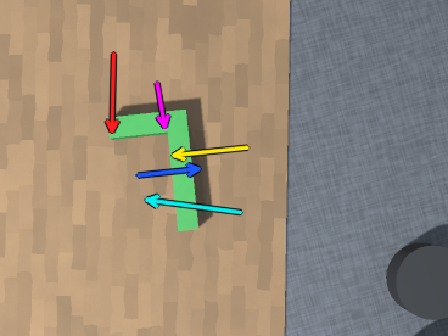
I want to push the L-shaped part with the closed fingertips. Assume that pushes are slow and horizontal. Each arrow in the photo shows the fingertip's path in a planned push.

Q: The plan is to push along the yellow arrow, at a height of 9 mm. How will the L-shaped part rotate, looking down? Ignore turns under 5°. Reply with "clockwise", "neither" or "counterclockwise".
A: neither
